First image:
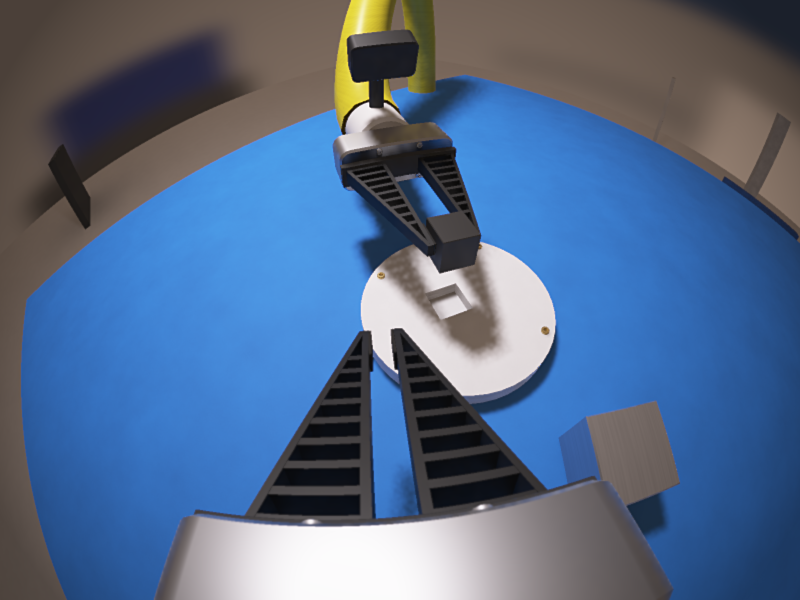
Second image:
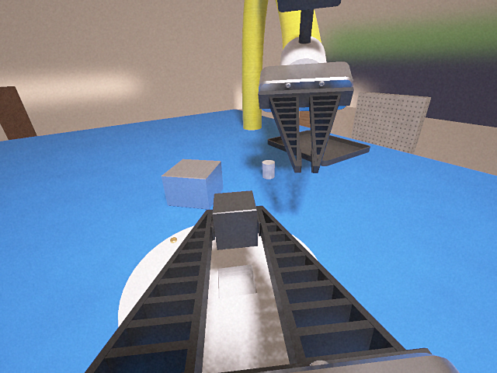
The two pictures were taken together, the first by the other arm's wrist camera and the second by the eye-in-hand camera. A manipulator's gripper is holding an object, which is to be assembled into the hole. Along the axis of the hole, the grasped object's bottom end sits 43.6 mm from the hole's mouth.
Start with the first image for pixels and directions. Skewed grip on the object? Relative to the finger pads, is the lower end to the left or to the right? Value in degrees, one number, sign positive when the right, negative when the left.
-1
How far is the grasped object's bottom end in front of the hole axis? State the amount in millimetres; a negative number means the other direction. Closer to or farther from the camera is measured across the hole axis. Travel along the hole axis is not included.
-1
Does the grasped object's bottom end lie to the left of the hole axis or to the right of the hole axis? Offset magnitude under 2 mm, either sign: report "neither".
left
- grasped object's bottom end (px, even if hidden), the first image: (449, 256)
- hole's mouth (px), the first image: (448, 300)
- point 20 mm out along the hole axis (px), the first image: (451, 282)
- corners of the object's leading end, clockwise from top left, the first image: (425, 248), (457, 241), (473, 265), (439, 273)
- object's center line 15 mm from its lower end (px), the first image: (451, 239)
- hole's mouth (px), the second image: (236, 280)
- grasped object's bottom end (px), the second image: (236, 236)
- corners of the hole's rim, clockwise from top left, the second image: (217, 268), (251, 264), (257, 292), (218, 298)
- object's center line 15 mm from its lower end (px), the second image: (235, 216)
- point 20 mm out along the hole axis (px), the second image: (234, 260)
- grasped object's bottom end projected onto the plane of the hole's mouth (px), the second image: (240, 282)
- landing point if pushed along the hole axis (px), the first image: (444, 298)
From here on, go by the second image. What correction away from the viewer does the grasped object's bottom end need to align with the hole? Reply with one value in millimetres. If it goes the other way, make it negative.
3
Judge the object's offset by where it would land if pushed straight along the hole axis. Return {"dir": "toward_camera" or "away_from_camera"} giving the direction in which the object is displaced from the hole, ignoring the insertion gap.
{"dir": "toward_camera"}
